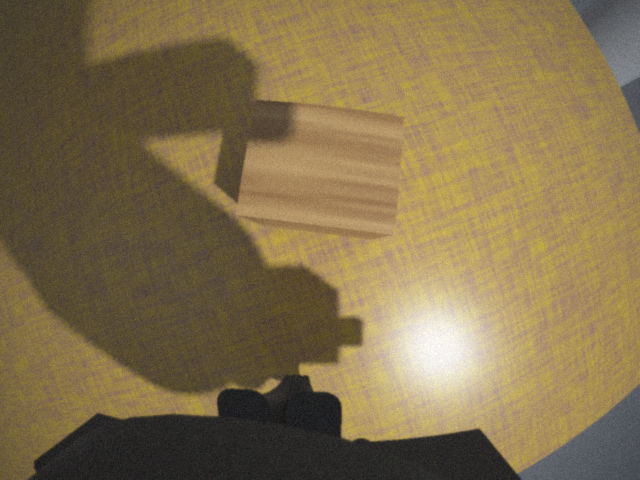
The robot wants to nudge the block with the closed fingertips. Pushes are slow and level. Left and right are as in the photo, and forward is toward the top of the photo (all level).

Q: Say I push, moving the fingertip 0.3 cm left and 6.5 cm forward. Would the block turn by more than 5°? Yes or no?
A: Yes

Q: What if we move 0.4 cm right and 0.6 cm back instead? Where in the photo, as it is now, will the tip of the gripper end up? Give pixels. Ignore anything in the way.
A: [309, 400]
